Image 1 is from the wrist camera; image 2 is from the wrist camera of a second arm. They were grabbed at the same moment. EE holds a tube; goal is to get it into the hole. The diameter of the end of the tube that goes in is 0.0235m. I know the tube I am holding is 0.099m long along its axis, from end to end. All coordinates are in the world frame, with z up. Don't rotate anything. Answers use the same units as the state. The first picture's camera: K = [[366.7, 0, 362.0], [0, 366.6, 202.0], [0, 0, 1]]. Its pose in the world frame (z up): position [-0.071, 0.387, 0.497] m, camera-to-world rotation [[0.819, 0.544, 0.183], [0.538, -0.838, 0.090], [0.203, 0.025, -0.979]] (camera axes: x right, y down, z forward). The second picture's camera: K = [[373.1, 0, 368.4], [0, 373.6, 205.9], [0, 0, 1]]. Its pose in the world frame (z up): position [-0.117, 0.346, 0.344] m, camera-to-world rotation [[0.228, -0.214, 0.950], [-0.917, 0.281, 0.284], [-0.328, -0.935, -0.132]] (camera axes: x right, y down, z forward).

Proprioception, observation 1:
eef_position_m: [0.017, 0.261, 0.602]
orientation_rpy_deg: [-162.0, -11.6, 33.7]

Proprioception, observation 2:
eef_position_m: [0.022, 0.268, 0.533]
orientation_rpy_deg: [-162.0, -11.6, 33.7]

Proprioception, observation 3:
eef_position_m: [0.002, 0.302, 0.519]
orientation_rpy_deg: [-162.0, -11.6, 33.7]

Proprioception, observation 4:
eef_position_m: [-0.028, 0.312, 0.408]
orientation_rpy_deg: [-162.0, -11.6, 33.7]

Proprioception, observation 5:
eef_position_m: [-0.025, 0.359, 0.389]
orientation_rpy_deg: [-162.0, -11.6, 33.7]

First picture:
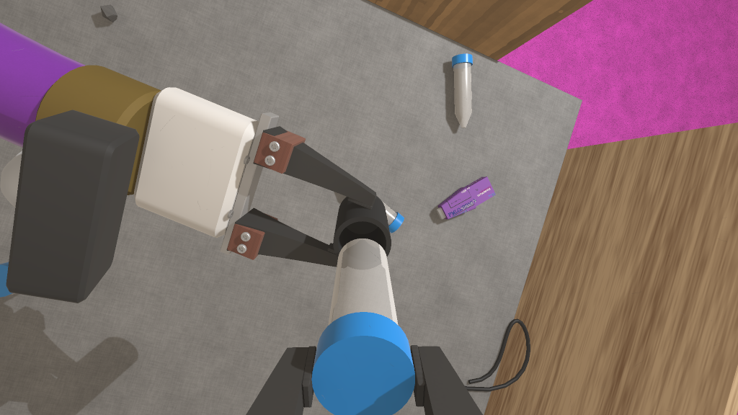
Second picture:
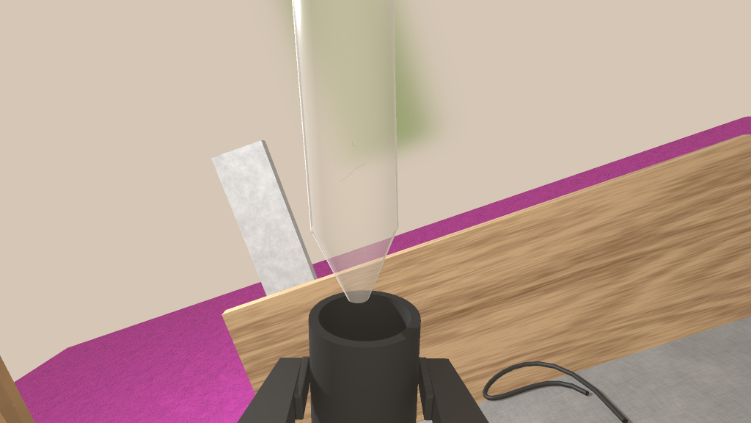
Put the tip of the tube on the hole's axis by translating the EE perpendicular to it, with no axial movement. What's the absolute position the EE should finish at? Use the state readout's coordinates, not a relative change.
[-0.024, 0.357, 0.388]
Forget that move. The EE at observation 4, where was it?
[-0.028, 0.312, 0.408]
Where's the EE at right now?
[-0.025, 0.359, 0.389]
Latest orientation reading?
[-162.0, -11.6, 33.7]
